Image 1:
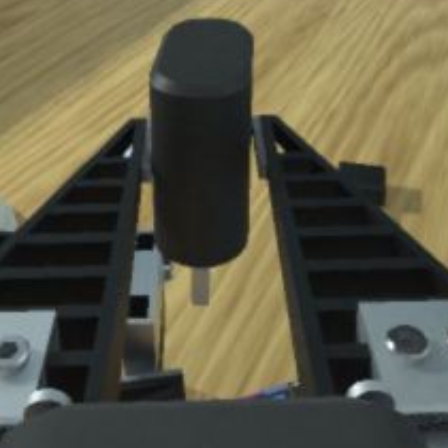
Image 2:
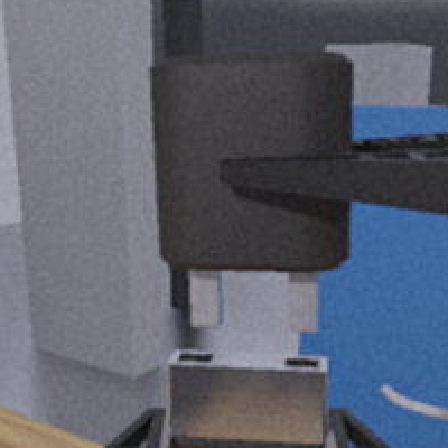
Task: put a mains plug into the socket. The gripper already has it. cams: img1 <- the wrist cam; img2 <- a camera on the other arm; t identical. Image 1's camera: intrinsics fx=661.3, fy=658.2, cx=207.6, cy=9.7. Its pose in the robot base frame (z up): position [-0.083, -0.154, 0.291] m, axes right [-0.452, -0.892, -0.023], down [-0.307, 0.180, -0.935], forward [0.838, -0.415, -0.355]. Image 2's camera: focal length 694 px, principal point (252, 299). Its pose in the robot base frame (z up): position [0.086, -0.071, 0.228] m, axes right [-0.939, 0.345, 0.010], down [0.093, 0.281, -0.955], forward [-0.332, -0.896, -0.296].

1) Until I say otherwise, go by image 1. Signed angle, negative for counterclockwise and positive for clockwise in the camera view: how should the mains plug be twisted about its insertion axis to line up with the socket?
-5°

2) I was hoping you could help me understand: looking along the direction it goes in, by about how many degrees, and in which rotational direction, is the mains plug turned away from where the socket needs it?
5° clockwise

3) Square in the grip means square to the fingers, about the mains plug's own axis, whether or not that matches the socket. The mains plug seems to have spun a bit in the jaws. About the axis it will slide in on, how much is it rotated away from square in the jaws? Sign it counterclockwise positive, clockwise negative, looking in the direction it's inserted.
-5°

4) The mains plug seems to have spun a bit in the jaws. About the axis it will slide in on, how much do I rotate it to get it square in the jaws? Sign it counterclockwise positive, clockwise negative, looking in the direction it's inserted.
5°

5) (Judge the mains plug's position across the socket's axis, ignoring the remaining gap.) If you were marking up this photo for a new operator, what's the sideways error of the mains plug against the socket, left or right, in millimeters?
Right, 16 mm

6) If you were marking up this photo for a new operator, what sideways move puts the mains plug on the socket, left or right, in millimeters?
Left, 16 mm

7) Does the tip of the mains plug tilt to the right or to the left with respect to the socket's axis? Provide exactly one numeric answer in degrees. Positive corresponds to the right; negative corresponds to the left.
-1

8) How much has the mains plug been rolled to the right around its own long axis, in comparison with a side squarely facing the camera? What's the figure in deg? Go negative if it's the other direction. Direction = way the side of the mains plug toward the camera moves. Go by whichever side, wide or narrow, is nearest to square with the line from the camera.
-5
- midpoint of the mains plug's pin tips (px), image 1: (205, 264)
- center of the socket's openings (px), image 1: (142, 272)
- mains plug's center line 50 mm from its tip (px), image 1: (204, 79)
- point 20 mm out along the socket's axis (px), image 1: (137, 204)
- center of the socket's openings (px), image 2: (248, 360)
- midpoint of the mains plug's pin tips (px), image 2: (254, 327)
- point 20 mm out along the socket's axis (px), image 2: (249, 265)
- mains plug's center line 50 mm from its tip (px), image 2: (250, 96)
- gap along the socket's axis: 2 mm
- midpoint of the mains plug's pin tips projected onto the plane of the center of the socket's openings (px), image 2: (254, 334)
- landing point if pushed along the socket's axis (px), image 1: (205, 269)

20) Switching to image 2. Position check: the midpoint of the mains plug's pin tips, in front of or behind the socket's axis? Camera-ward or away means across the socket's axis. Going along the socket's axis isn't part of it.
behind

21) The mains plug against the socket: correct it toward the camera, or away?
toward the camera

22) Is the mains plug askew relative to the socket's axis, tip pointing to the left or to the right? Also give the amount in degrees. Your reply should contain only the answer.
right, 2°
